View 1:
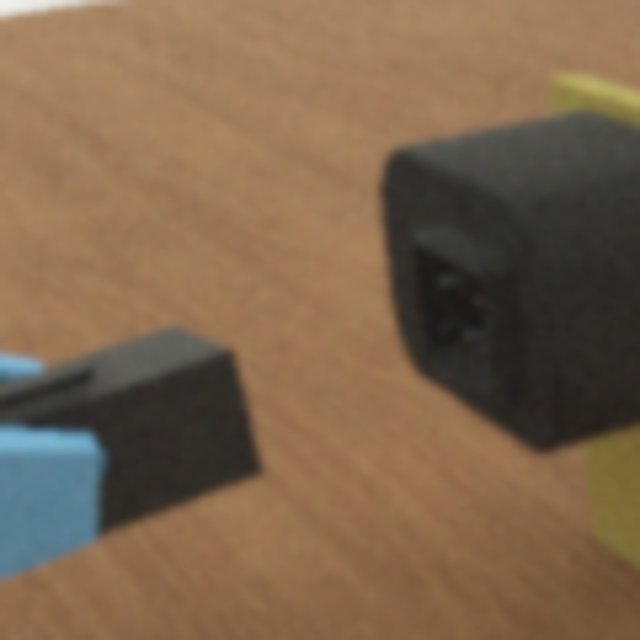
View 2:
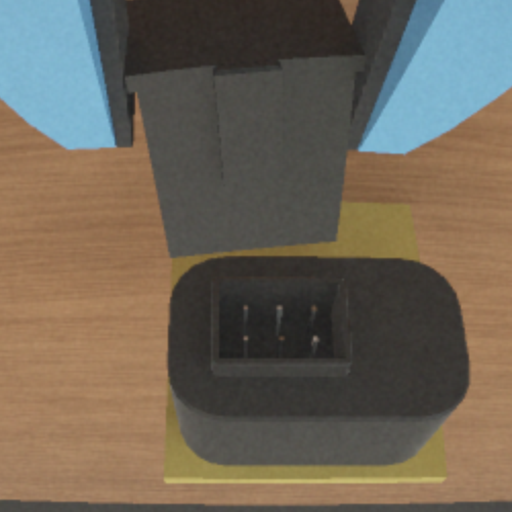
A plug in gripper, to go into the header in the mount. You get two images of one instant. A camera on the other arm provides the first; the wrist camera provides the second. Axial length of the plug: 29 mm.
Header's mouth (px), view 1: (451, 318)
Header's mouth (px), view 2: (281, 318)
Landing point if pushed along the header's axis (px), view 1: (471, 331)
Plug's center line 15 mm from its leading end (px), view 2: (242, 122)
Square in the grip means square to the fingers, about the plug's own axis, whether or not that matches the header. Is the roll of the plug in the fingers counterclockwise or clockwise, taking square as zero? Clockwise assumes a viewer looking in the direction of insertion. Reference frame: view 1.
Counterclockwise
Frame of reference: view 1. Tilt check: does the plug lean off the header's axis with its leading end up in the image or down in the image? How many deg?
Up, 4.9°
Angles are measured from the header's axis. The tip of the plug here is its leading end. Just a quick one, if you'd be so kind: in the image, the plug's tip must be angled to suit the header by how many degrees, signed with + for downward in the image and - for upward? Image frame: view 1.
+4.9°
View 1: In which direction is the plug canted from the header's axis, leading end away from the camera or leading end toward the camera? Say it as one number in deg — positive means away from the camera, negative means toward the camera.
0.5
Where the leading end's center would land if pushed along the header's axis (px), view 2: (244, 317)
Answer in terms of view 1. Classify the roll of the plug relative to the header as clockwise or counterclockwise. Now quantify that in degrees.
Counterclockwise, 5.7°
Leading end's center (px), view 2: (246, 208)
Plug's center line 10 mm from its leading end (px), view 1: (131, 427)
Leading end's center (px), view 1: (220, 396)
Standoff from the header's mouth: 31 mm
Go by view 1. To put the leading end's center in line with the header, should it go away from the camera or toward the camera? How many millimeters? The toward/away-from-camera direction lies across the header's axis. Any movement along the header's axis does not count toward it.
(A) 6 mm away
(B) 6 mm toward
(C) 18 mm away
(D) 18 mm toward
A
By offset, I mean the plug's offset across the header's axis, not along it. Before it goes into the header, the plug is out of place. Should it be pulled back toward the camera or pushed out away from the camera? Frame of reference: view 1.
Pushed out
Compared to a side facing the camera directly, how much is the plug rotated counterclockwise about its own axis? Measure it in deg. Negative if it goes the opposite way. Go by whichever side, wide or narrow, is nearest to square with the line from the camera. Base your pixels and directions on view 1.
-14.5
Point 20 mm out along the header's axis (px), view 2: (289, 253)
